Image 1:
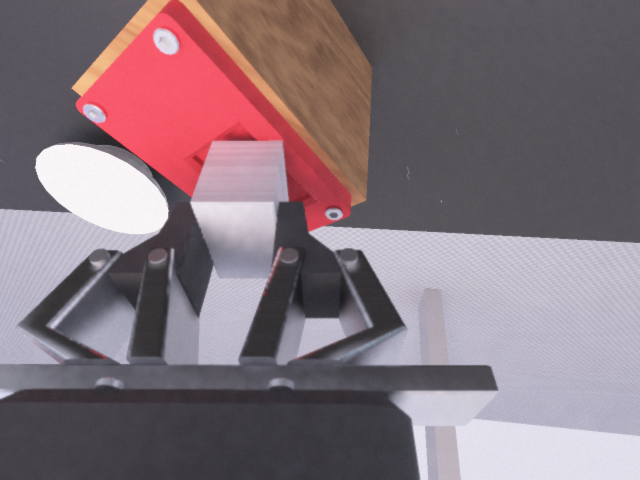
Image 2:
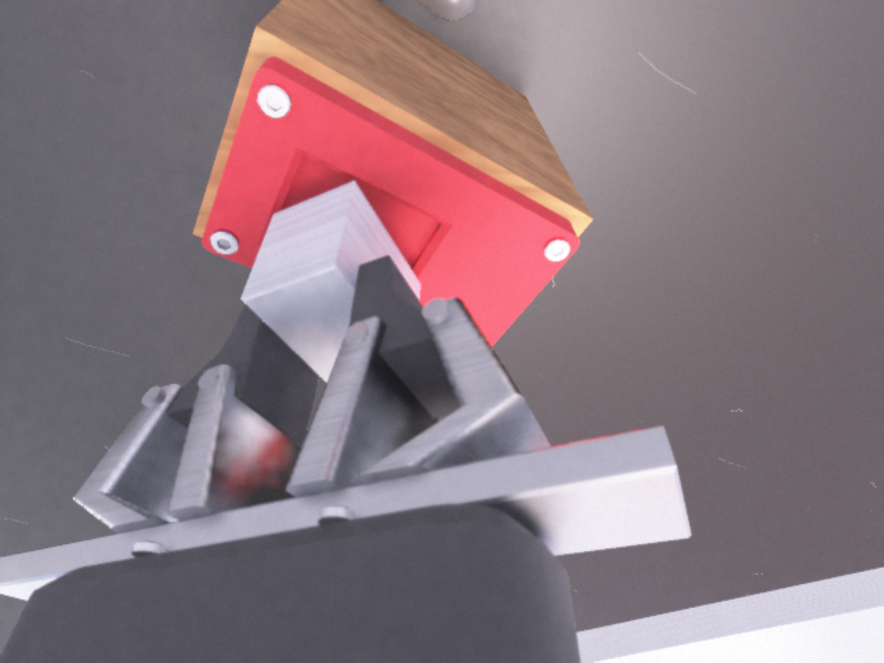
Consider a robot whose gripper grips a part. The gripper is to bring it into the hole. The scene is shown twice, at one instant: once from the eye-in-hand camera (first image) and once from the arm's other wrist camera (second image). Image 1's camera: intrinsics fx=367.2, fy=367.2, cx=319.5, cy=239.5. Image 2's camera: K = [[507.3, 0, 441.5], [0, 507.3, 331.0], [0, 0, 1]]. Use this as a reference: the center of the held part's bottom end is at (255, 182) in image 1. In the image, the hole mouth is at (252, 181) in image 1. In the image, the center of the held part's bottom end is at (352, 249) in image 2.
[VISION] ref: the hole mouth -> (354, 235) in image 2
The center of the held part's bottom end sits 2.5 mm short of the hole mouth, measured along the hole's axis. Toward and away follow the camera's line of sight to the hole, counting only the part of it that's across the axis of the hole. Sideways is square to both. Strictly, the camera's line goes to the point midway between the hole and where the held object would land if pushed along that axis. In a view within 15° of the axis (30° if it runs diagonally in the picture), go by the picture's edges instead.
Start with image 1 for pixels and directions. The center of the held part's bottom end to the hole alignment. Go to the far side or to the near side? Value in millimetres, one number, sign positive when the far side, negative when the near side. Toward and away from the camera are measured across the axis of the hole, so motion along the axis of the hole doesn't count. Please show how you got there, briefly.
Image 1: leading end at (255, 182), hole at (252, 181)
Image 2: leading end at (352, 249), hole at (354, 235)
Let g be the gap along the axis, d the offset away from image 1's camera, and s the offset to the right in image 1
s ≈ 1.0 mm
In image 1 it looks -0.2 mm out along the axis: 0.72 g + 0.69 d = -0.2
In image 2 it looks 3.9 mm out along the axis: 0.52 g - 0.82 d + 0.23 s = 3.9
Solving: g = 2.5 mm, d = -2.9 mm
So: 2.9
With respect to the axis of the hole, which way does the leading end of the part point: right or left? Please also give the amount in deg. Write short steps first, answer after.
Leading end at (255, 182)
30 mm back along its center line: (243, 243)
If it were straight, that would be at (235, 247)
The difference has a component of 6.5 px right
At about 3.24 px/mm, that's 6.5 / 3.24 = 2.0 mm
Its back end leans asin(2.0 / 30) = 4° that way, so its leading end points left
So: 4 degrees left
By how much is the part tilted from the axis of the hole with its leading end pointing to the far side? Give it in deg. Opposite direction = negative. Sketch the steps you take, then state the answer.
Leading end at (255, 182)
30 mm back along its center line: (243, 243)
If it were straight, that would be at (235, 247)
The difference has a component of 5.6 px to the near side
At about 1.77 px/mm, that's 5.6 / 1.77 = 3.2 mm
Its back end leans asin(3.2 / 30) = 6° that way, so its leading end points to the far side
So: 6
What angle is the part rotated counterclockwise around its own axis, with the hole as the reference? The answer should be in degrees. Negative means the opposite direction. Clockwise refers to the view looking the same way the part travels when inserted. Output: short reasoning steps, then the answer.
Across its leading end, its midline runs from (225, 182) to (285, 181)
Matched to the hole, that would run from (234, 195) to (278, 167)
So it's rolled about 35° clockwise
So: -35
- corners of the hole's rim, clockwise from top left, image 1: (189, 161), (239, 128), (311, 200), (262, 222)
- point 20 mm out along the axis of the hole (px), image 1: (239, 221)
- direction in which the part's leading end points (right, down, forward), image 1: [0.01, -0.74, 0.67]
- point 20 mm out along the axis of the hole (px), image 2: (348, 279)
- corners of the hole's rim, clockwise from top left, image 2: (302, 158), (442, 227), (397, 297), (266, 242)
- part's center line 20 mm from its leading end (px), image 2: (341, 303)
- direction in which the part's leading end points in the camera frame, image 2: [0.01, -0.74, 0.67]
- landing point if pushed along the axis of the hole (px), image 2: (352, 244)
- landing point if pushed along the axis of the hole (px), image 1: (256, 177)
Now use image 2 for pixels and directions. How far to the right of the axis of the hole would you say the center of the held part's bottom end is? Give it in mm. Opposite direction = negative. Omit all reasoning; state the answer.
-0.2
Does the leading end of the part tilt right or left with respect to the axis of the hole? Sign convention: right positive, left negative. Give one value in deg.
2
